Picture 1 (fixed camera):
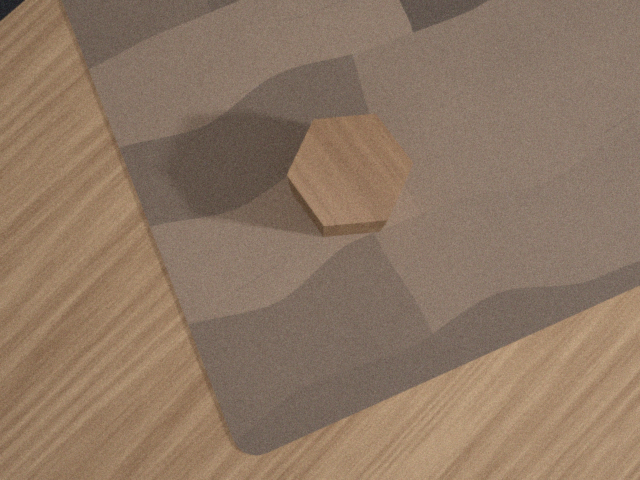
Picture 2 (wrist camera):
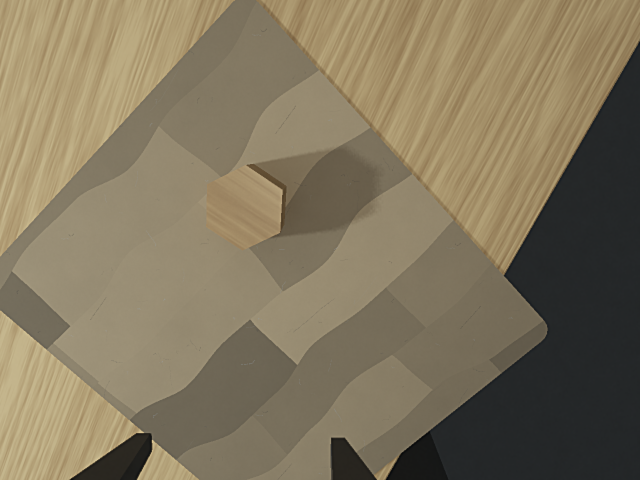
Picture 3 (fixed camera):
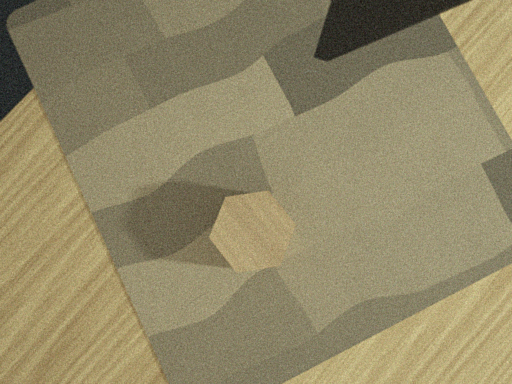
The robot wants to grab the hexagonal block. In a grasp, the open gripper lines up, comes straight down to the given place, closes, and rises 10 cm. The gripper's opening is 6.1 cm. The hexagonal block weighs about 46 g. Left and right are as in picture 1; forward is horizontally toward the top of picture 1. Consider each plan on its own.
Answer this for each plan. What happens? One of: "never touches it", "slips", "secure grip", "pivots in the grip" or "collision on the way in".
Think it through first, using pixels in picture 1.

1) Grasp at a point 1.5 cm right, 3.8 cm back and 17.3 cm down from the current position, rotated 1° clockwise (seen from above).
Open fingertips: (314, 103) and (427, 148)
Their height above the table: 1.8 cm
Way in: clear.
The fingers overlap it by 1.6 cm from their tips.
They meet a corner or a slope.
That's too steep for friction to hold.
Answer: slips

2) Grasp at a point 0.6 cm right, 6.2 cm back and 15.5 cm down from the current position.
Open fingertips: (294, 138) and (417, 185)
Their height above the table: 3.6 cm
Way in: clear.
Between the pads: nothing. They close 0.2 cm short of it.
Answer: never touches it

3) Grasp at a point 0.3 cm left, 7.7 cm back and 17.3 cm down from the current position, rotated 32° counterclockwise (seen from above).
Open fingertips: (273, 212) and (395, 190)
Their height above the table: 1.8 cm
Way in: a finger hits the hexagonal block at (401, 188).
Answer: collision on the way in

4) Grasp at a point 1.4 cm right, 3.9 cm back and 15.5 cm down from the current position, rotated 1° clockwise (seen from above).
Open fingertips: (310, 89) and (432, 137)
Their height above the table: 3.7 cm
Way in: clear.
Between the pads: nothing. They close 0.3 cm short of it.
Answer: never touches it

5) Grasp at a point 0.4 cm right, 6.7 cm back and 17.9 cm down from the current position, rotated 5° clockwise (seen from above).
Open fingertips: (294, 159) and (402, 212)
Their height above the table: 1.2 cm
Way in: clear.
The fingers overlap it by 2.2 cm from their tips.
Width at the pads: 5.1 cm
Once gripped, the pads press on it head-on.
Weight: about 46 g
Center of mass: (348, 178), 0.2 cm horizontally from the middle of where it's gripped
The pads can hold that.
Answer: secure grip

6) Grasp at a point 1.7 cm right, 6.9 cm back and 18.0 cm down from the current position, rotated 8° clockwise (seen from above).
Open fingertips: (321, 160) and (427, 218)
Their height above the table: 1.1 cm
Way in: a finger hits the hexagonal block at (319, 138).
Answer: collision on the way in
